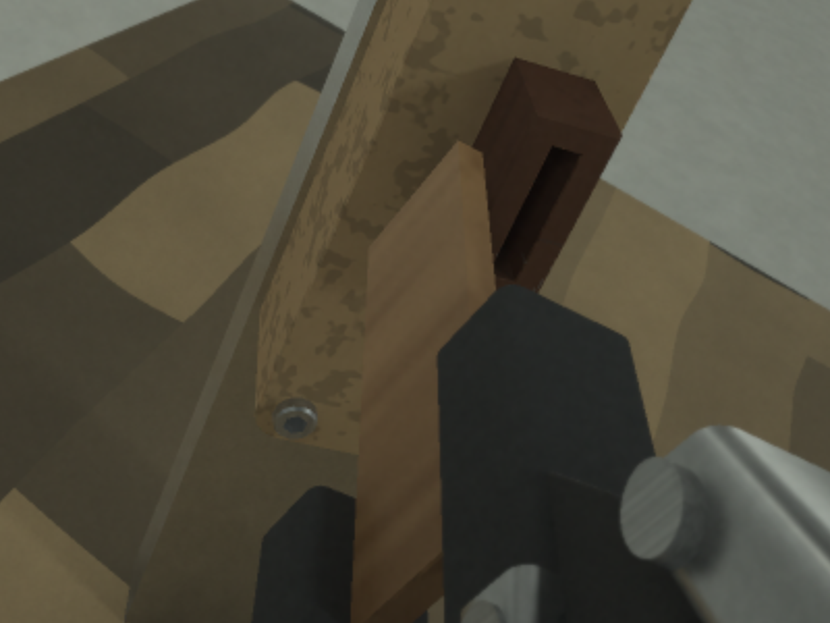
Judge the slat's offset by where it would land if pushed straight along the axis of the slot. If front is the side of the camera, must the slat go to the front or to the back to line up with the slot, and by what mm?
To the back, 7.0 mm.
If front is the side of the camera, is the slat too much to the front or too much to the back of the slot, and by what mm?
Too much to the front, 7.0 mm.
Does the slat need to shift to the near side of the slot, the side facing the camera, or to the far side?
far
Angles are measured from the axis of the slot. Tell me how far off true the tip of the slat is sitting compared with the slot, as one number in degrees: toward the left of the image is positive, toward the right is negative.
-7°
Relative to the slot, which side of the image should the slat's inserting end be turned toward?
Left
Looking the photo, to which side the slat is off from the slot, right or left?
Left
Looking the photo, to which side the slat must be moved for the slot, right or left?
Right
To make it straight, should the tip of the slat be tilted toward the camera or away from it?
The tip should be tilted 3° away from the camera.
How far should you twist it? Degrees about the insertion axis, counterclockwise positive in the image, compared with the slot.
+11
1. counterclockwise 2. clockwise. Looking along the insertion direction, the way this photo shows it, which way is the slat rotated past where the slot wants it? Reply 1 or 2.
2
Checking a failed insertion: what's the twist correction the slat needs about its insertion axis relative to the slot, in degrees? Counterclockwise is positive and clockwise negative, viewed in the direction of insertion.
11°
